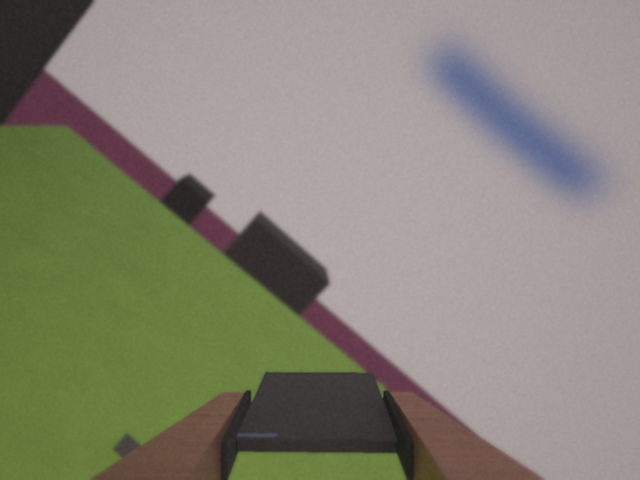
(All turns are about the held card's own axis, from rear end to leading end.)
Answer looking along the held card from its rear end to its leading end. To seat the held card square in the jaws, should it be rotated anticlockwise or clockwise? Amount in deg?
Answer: 0 deg

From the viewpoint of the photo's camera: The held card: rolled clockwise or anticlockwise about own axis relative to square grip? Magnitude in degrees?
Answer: 0 deg
